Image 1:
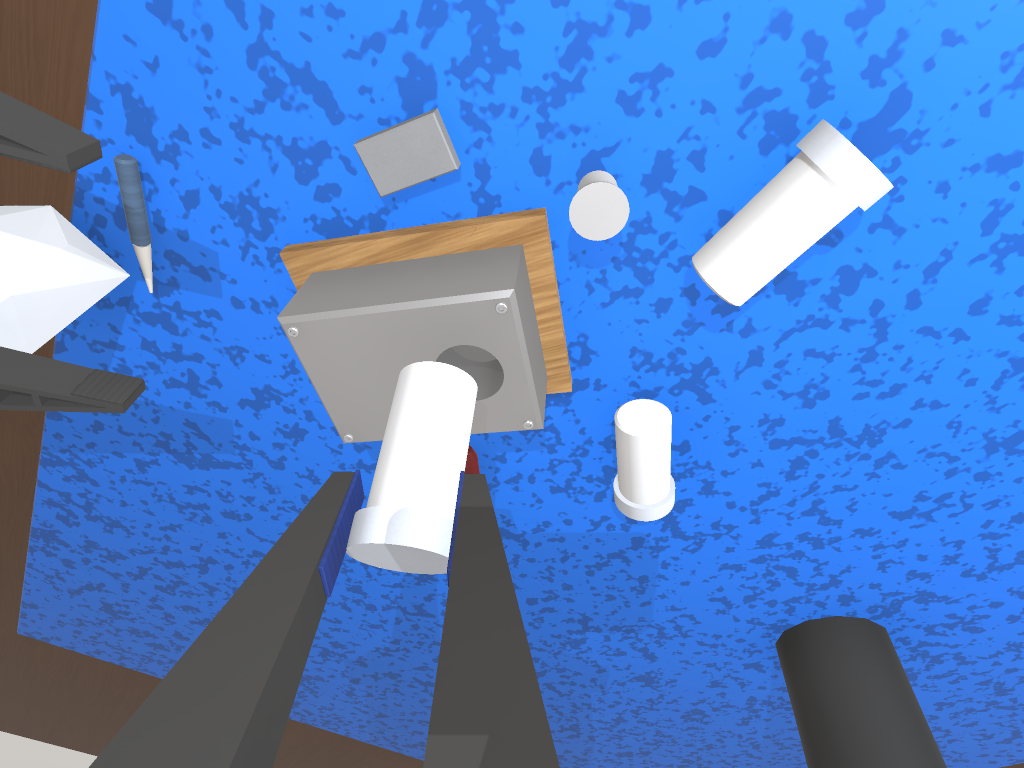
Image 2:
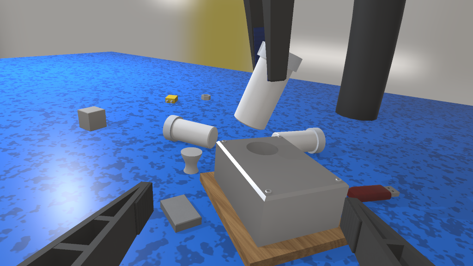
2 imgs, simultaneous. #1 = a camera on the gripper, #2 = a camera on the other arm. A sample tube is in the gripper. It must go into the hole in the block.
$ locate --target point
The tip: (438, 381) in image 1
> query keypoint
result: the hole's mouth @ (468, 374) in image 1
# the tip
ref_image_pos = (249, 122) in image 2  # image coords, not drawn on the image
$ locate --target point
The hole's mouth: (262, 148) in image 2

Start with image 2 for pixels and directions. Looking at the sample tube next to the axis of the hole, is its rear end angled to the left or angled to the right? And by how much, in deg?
Right, 18.1°
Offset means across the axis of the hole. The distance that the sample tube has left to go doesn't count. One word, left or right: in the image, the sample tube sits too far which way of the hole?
left
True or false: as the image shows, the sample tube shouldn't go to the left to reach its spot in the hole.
True
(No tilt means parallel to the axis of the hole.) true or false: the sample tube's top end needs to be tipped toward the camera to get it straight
true
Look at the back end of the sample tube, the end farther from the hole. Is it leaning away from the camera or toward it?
Away
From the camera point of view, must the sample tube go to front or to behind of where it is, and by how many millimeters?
To behind, 10 mm
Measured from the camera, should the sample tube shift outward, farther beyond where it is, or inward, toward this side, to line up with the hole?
Outward
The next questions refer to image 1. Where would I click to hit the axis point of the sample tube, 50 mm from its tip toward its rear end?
(409, 525)
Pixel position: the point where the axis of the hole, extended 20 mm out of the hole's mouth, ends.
(460, 407)
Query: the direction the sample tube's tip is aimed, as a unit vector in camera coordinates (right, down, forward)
[0.10, -0.85, 0.52]
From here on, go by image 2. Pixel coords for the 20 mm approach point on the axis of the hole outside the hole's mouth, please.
(265, 126)
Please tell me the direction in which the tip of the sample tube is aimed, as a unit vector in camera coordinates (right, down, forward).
[-0.40, 0.87, 0.29]
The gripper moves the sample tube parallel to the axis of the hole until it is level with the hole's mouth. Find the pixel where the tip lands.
(246, 151)
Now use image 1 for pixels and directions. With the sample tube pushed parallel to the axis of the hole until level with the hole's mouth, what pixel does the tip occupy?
(452, 339)
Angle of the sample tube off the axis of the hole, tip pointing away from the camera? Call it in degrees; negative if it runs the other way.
-18.3
